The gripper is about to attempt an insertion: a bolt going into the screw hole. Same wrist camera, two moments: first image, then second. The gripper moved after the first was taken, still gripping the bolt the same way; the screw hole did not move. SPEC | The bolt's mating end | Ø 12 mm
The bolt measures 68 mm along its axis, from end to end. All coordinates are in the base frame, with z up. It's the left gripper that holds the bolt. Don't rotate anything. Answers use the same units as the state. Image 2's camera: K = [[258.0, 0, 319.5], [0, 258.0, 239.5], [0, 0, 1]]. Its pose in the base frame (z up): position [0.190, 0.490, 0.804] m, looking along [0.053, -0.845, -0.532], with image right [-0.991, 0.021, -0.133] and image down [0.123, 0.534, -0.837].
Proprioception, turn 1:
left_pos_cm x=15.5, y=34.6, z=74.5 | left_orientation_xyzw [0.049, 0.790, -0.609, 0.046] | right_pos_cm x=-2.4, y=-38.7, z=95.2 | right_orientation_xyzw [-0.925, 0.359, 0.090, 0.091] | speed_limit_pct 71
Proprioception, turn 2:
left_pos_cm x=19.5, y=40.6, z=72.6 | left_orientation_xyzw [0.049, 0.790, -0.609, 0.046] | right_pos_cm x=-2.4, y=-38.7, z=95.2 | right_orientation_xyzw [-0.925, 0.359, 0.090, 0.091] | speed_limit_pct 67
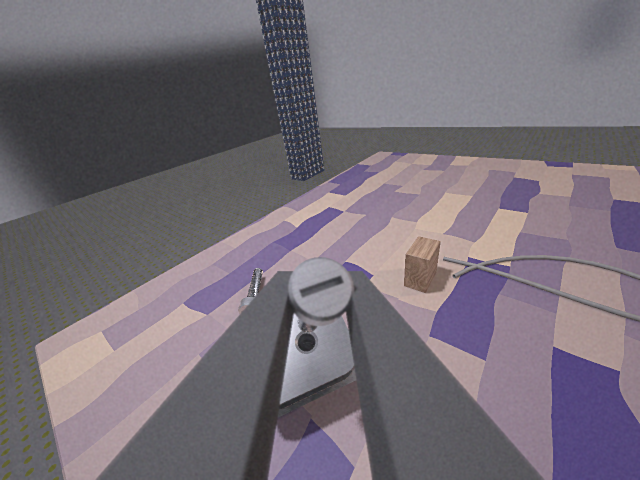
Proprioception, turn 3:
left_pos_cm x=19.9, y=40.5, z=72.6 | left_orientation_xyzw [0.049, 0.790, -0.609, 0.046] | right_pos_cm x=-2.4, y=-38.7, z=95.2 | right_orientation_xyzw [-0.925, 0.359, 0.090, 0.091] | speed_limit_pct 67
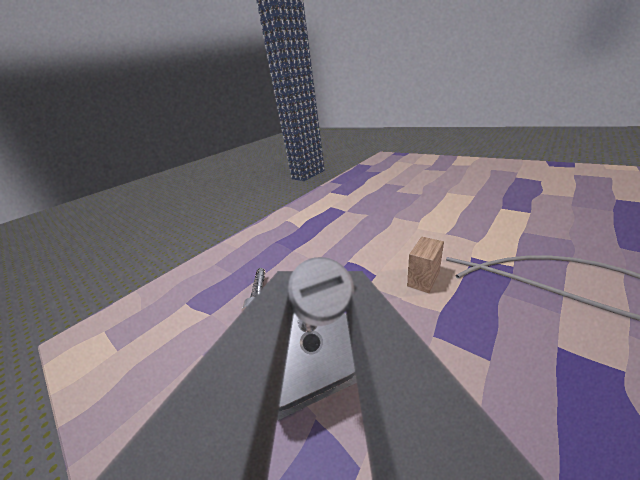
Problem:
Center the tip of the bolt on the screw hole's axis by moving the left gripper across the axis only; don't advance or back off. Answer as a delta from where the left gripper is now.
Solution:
x=-0.1, y=-0.4, z=0.1
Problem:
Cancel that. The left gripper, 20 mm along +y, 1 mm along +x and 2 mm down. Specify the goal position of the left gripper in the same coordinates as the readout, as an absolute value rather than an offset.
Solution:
x=20.0, y=42.5, z=72.4
